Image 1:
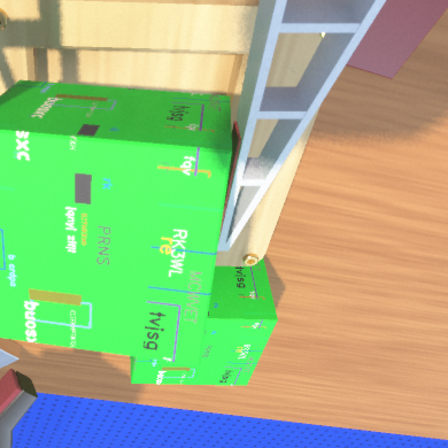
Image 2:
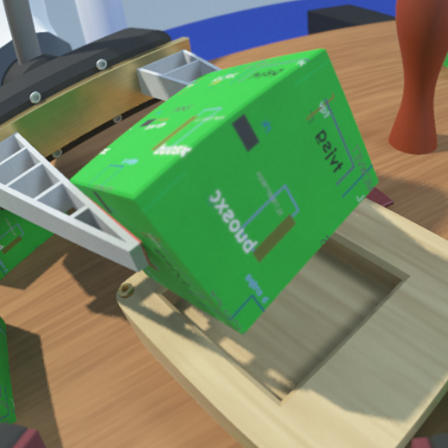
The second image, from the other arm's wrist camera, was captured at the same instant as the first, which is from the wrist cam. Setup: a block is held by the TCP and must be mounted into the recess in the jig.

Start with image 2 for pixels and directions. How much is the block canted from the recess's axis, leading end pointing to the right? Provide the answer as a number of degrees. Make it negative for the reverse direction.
20
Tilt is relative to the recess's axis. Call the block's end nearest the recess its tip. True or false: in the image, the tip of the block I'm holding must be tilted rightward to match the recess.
False
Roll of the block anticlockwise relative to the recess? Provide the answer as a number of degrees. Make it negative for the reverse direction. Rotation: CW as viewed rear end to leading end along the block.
2
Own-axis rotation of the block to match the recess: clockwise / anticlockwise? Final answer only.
clockwise
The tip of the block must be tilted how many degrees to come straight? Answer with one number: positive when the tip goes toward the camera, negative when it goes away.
-8°
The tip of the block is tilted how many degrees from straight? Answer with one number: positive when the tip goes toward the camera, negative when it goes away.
+8°
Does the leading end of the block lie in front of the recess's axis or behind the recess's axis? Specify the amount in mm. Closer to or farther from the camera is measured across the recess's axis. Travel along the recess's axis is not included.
in front, 0.3 mm
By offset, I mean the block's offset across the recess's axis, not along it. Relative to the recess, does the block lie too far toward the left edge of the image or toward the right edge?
It lies too far toward the left edge.
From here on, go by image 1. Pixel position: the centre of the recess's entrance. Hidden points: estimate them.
[131, 139]
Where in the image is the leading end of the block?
[118, 184]
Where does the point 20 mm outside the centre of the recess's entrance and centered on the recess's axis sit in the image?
[133, 179]
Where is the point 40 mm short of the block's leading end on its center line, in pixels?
[92, 251]
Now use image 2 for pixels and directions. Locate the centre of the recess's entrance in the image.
[279, 283]
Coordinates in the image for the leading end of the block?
[251, 232]
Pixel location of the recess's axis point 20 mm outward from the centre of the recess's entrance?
[273, 242]
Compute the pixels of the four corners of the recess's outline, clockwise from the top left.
[160, 290], [279, 205], [403, 276], [280, 398]
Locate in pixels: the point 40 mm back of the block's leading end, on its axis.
[183, 123]
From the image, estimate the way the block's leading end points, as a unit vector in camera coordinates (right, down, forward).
[0.37, 0.66, 0.65]
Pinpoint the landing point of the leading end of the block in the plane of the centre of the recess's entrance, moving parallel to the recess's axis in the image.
[261, 287]
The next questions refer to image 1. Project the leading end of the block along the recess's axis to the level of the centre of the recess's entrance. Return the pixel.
[117, 130]
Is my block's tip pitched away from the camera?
Yes.
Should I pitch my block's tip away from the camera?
No.
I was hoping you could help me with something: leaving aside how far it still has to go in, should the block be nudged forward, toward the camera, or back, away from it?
back
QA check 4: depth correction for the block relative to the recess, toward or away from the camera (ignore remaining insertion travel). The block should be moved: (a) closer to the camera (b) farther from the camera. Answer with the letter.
b
